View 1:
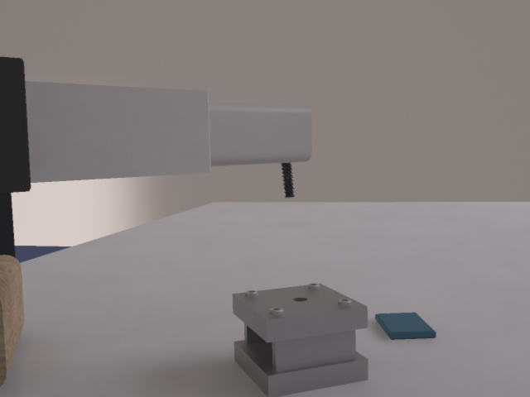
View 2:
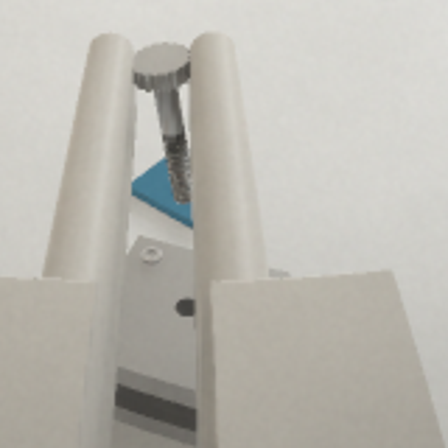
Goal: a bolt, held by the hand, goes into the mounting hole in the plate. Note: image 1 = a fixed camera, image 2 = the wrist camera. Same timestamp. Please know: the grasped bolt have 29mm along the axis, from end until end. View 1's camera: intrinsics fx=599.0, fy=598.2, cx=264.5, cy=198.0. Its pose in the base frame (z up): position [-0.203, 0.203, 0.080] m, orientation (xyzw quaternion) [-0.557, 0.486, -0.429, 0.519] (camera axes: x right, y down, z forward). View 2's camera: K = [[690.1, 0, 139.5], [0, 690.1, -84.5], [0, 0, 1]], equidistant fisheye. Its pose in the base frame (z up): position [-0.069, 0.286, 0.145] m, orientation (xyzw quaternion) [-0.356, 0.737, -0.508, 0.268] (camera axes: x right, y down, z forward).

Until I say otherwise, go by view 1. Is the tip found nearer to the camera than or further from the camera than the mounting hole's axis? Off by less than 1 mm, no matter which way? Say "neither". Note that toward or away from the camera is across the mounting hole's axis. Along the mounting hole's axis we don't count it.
Nearer
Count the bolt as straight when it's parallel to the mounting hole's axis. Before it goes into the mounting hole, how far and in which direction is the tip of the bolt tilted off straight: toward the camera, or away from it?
6.1° toward the camera
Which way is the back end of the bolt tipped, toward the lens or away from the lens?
Away from the lens
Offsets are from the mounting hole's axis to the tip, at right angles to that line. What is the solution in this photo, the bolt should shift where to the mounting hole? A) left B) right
B
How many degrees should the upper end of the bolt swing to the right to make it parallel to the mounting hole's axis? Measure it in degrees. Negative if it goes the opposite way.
4.7
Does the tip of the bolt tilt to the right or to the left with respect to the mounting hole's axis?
Right
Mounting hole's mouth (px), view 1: (300, 299)
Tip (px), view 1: (289, 197)
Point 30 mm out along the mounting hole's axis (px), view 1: (298, 214)
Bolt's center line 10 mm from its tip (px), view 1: (286, 168)
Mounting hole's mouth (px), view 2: (187, 307)
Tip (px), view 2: (184, 196)
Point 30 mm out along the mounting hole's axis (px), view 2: (189, 209)
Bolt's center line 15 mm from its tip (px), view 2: (172, 129)
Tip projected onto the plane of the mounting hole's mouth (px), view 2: (183, 318)
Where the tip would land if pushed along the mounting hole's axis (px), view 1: (292, 300)
